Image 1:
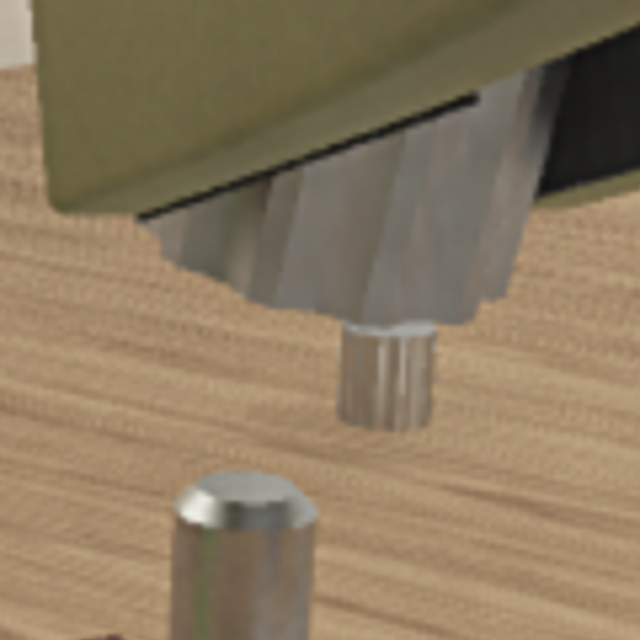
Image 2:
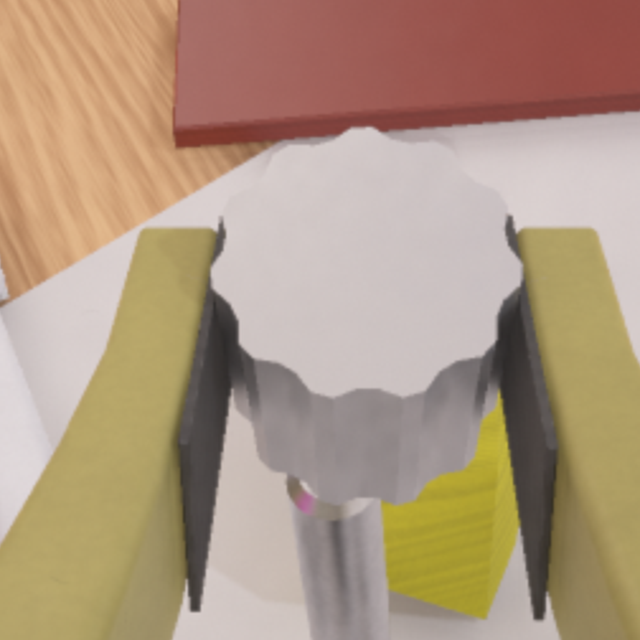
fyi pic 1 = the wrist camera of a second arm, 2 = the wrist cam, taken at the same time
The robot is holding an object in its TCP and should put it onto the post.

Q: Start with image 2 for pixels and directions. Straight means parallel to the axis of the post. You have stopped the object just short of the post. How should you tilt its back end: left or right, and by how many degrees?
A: Left, 1.7°

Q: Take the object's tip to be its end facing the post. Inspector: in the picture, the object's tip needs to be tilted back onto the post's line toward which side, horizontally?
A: Right

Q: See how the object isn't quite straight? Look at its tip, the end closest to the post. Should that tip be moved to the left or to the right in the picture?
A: Right

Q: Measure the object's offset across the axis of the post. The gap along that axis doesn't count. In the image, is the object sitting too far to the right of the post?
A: Yes

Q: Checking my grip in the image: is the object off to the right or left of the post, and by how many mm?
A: Right, 3.4 mm

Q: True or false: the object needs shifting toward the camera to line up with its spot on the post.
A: False

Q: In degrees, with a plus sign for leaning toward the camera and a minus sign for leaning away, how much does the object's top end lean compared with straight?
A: +13.1°
